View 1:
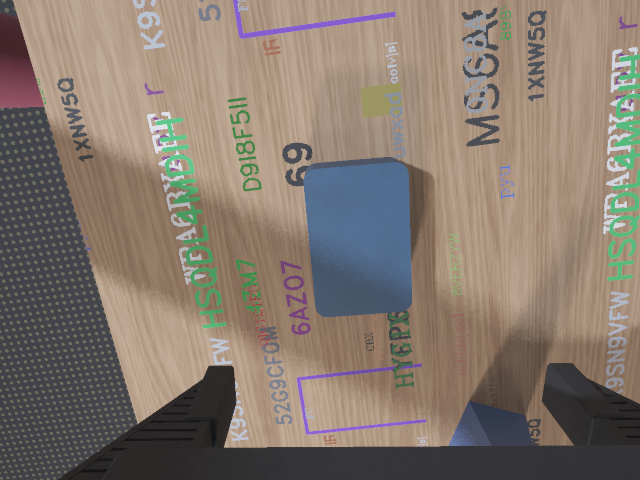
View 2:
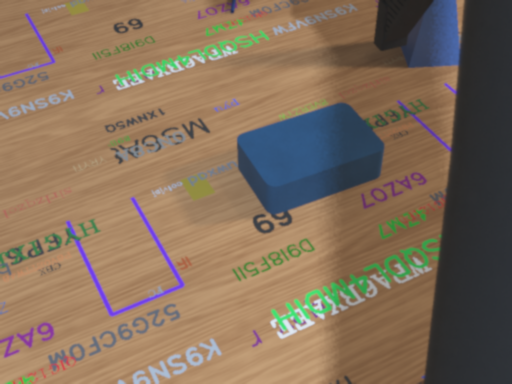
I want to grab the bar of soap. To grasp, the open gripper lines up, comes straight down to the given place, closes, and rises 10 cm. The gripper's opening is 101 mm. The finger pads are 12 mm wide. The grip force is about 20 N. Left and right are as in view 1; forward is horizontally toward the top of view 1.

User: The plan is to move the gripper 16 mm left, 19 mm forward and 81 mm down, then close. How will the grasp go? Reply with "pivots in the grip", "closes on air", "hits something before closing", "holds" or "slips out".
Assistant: closes on air

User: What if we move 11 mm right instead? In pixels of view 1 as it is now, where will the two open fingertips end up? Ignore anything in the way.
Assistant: (270, 384) and (578, 382)

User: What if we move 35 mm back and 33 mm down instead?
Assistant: (253, 409) and (493, 408)

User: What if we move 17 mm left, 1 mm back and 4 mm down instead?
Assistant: (188, 378) and (487, 376)
